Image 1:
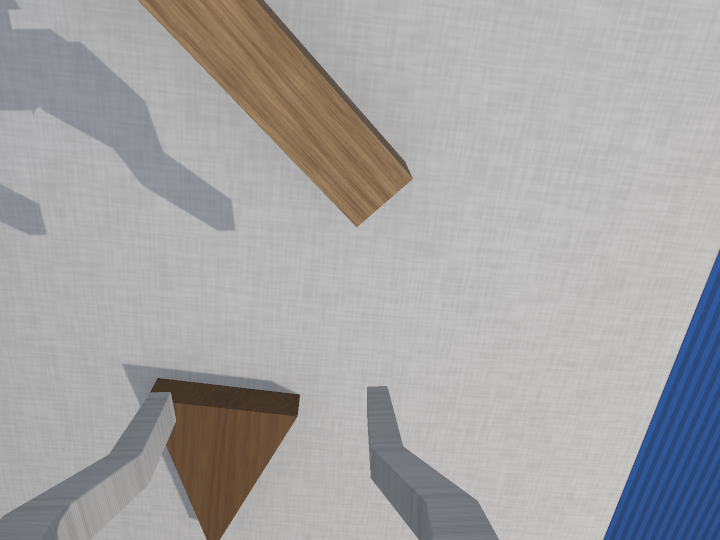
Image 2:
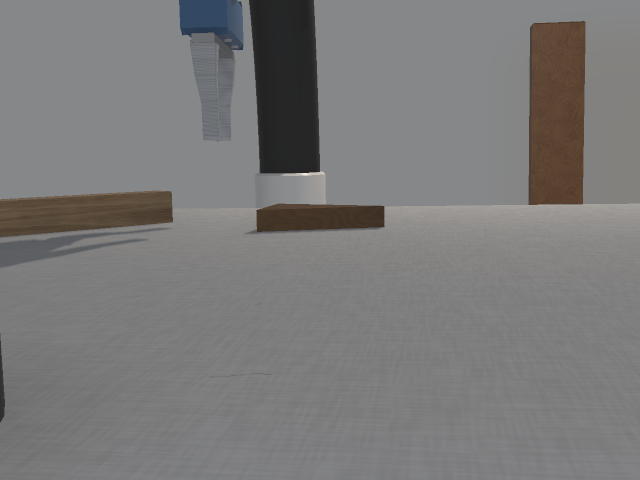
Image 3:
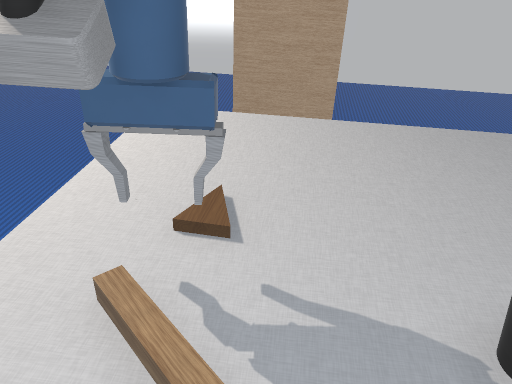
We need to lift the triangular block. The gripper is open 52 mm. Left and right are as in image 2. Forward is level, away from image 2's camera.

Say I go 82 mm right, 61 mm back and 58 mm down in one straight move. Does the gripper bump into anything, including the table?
Yes
